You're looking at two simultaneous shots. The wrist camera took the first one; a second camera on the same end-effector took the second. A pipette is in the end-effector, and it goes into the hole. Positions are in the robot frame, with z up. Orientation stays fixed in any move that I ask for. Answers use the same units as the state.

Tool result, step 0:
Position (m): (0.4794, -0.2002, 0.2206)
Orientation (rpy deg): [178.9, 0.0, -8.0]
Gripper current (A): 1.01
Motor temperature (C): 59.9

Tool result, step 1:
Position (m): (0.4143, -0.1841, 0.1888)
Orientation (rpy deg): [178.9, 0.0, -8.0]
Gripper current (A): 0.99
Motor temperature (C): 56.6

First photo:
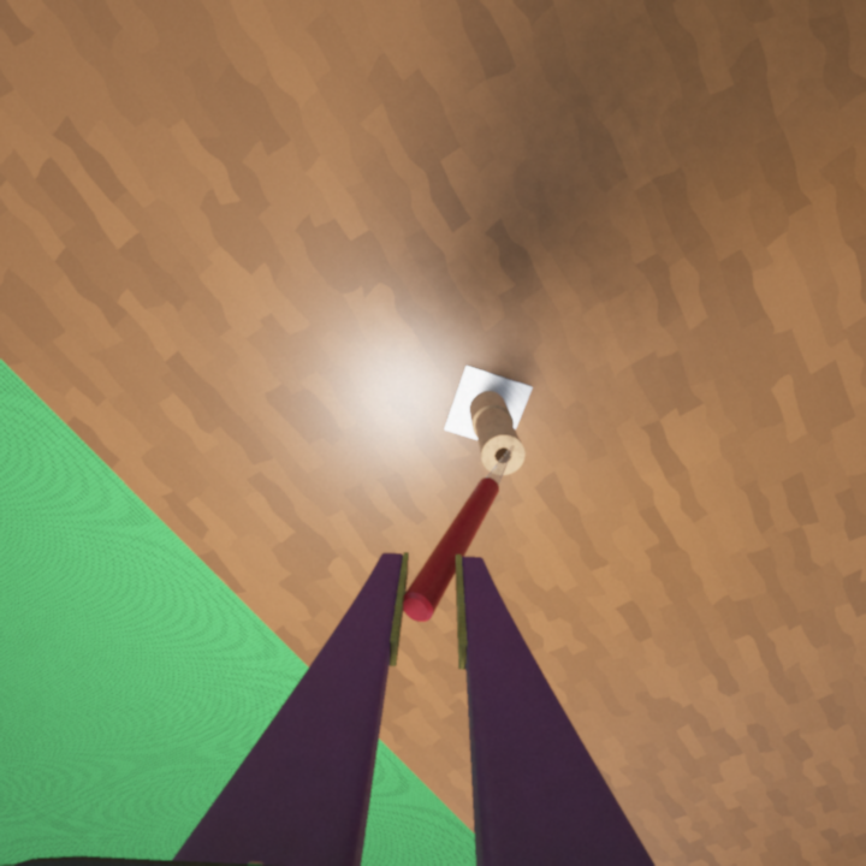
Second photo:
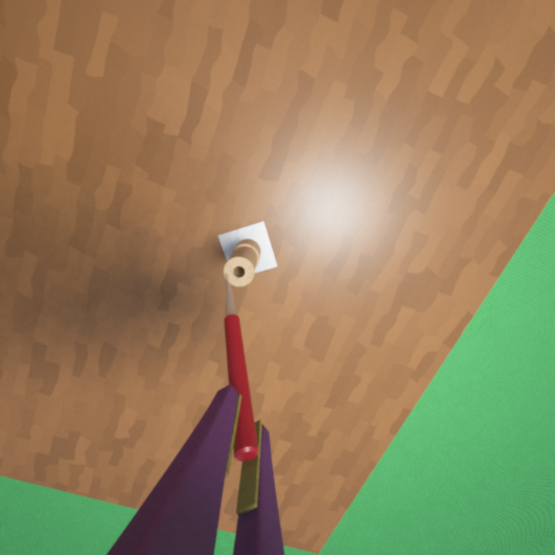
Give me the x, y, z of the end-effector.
(0.4143, -0.1841, 0.1888)

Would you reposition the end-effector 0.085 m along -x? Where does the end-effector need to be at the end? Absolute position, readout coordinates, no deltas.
(0.3293, -0.1841, 0.1888)
